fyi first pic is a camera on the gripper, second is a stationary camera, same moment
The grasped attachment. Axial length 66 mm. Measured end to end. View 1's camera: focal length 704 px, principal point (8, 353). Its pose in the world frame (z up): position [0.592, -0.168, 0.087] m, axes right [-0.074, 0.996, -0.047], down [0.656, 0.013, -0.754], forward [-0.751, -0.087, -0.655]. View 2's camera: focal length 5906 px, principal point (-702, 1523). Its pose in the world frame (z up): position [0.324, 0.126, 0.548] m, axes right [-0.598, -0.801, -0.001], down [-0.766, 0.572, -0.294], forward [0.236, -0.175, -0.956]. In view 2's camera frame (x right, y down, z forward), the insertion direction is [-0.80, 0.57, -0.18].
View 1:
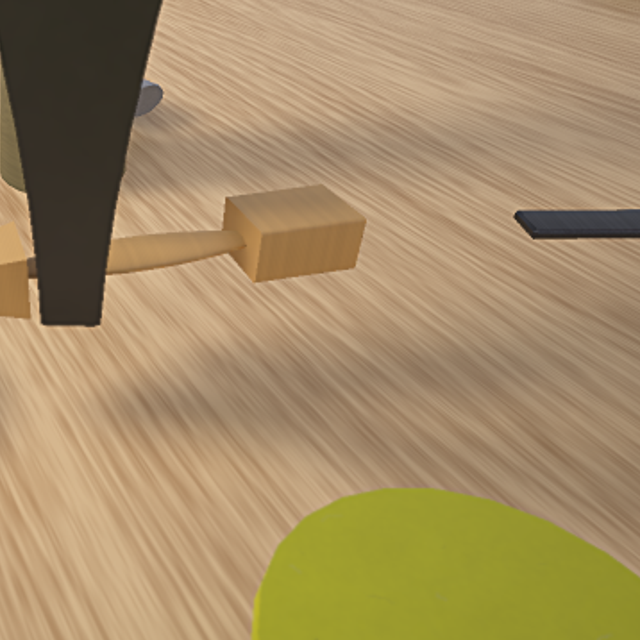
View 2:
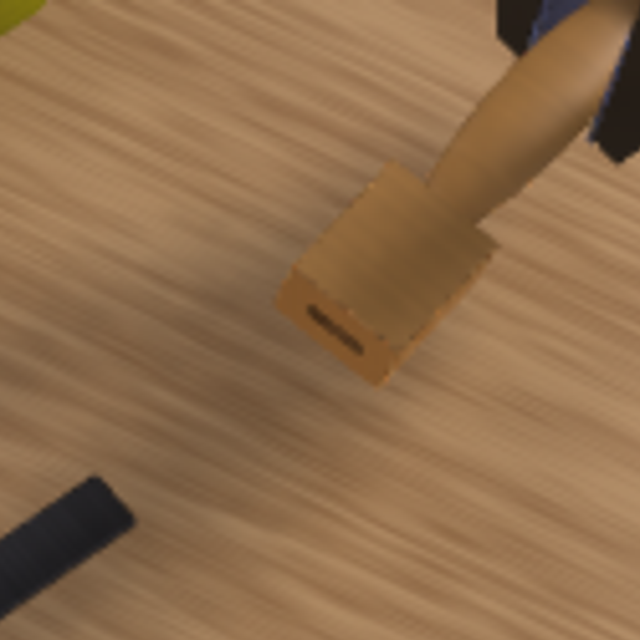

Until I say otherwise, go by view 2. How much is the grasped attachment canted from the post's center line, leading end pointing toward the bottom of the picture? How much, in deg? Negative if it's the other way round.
11.5
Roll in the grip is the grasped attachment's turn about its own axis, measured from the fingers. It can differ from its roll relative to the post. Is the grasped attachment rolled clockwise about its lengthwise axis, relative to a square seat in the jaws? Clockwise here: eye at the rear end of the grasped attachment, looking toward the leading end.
No
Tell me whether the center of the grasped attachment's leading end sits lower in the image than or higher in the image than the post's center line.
Higher
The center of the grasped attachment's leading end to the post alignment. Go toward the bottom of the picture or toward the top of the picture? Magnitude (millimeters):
1.6 mm down
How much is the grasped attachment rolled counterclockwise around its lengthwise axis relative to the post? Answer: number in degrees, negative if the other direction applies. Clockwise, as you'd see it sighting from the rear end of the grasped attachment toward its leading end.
4.9
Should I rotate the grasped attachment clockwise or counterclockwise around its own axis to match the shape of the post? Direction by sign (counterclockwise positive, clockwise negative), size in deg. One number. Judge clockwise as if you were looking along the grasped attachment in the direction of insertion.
-4.9
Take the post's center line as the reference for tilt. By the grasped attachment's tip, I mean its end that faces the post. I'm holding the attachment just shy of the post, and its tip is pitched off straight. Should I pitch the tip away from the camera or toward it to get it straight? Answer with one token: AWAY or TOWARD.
AWAY
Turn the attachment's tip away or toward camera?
away
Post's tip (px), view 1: (522, 224)
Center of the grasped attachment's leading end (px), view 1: (338, 225)
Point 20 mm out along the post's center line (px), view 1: (390, 224)
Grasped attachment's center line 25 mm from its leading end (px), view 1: (185, 246)
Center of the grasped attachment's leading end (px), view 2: (334, 329)
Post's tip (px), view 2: (117, 498)
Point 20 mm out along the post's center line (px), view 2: (275, 389)
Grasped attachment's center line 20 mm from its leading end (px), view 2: (457, 196)
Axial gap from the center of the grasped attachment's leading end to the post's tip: 28.5 mm
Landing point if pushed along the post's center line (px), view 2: (109, 484)
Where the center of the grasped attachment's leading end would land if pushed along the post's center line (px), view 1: (529, 224)
